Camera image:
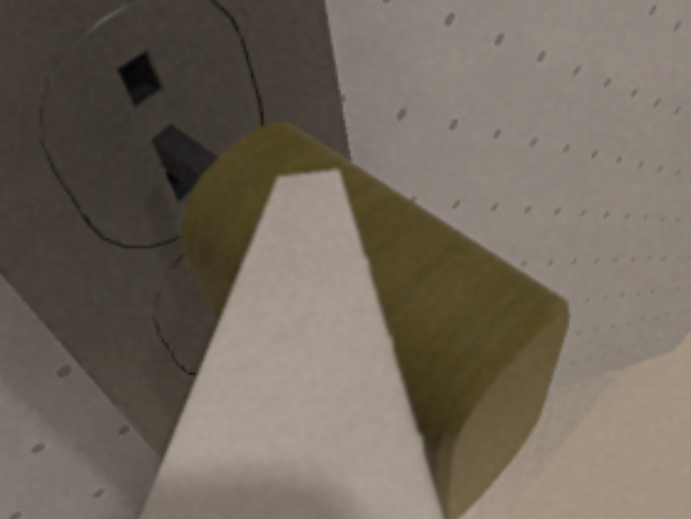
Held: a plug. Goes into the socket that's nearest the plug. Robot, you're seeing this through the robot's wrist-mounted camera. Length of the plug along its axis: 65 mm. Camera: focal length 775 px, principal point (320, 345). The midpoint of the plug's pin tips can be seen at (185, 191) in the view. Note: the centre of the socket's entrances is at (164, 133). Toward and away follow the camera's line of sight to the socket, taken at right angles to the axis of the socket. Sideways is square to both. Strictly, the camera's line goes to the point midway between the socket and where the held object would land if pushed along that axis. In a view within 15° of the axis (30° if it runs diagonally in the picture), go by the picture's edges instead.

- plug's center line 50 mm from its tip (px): (417, 366)
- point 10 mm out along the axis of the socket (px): (198, 164)
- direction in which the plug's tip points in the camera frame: [-0.71, -0.57, 0.41]
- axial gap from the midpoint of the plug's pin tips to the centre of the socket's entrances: 7.7 mm
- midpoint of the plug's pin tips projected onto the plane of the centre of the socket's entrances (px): (160, 167)
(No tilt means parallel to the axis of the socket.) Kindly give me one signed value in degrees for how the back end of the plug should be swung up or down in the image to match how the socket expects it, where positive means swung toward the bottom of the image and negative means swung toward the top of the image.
+5°
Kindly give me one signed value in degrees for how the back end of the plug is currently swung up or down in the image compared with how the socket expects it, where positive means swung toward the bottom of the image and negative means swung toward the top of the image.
-5°
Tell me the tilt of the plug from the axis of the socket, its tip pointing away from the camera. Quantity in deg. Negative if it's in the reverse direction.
-4
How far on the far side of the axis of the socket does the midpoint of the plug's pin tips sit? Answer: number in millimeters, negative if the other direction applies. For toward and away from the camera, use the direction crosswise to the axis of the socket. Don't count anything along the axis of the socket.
4.4
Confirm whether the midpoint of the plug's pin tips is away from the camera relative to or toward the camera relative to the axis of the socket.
away
